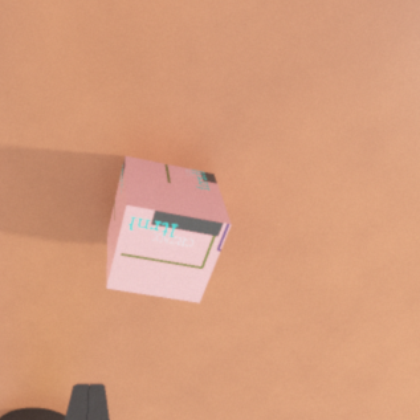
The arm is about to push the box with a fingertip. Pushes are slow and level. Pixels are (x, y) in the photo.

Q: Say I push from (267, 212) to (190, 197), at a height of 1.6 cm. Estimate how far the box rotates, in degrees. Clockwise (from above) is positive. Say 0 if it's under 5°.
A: -21
